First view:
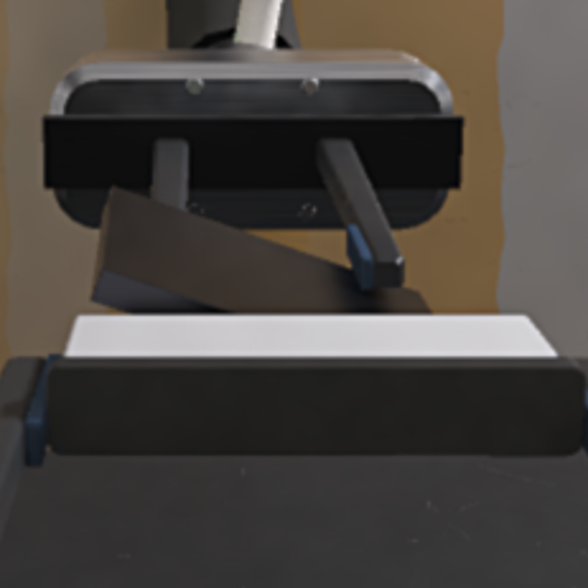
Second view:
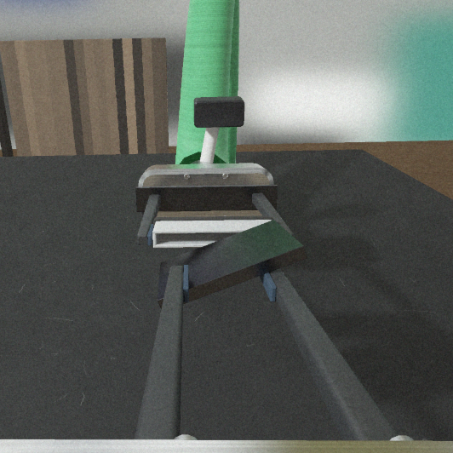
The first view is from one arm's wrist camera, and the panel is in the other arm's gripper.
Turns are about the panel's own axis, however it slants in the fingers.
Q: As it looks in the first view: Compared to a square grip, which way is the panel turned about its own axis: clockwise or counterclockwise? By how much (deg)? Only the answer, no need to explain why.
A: clockwise, 20°
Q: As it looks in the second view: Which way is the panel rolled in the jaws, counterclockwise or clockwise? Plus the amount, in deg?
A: counterclockwise, 20°
